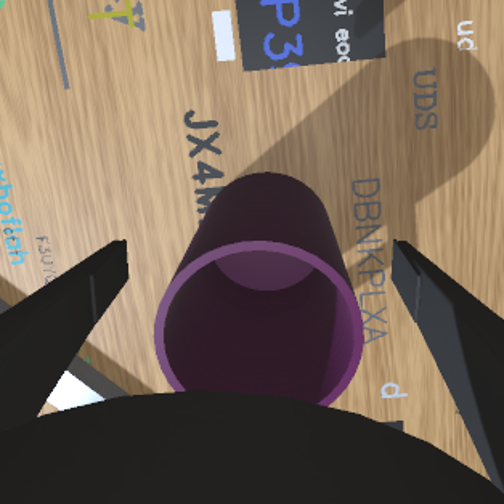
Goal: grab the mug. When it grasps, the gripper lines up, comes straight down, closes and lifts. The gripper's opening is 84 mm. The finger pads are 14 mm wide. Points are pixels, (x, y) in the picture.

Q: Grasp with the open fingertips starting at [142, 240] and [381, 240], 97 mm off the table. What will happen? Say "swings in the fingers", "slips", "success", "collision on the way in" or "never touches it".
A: slips
